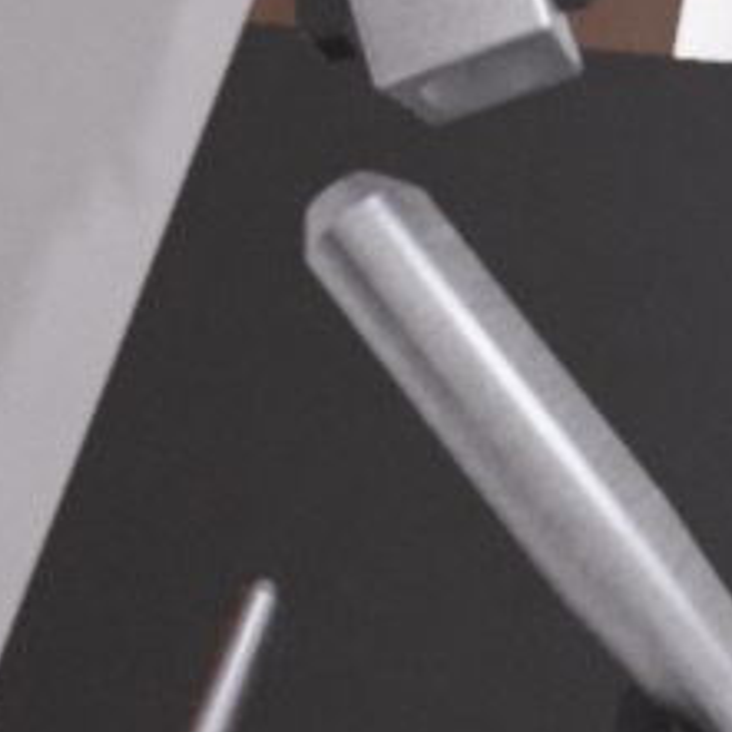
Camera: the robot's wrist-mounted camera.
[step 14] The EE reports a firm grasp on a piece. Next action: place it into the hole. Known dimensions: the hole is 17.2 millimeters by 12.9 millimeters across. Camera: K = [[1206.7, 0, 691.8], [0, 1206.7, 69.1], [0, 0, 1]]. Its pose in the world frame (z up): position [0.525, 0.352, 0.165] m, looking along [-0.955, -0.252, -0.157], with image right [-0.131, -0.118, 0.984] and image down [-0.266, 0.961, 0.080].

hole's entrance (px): [488, 80]
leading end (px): [343, 194]
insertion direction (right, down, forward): [-0.33, -0.92, 0.21]
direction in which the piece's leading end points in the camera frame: [-0.64, -0.74, 0.20]
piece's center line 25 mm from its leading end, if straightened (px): [412, 437]

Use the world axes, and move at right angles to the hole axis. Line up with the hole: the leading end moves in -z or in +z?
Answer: +z

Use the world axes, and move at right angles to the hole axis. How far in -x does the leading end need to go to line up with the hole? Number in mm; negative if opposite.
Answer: +1.0

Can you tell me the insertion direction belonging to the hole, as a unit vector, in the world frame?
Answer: [0.08, -0.90, -0.43]

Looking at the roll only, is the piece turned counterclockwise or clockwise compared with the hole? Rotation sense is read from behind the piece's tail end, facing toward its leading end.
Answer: counterclockwise

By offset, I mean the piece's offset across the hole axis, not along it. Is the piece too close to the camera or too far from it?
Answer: Too far

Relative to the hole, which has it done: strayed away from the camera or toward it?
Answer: away

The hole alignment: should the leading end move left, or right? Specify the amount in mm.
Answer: 17.1 mm right

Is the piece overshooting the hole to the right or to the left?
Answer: left

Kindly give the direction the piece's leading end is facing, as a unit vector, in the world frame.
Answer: [0.09, -0.68, -0.72]

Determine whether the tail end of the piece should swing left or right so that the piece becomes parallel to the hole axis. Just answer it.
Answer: left

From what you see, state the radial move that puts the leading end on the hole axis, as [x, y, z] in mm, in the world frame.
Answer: [-1.0, -7.6, 15.7]
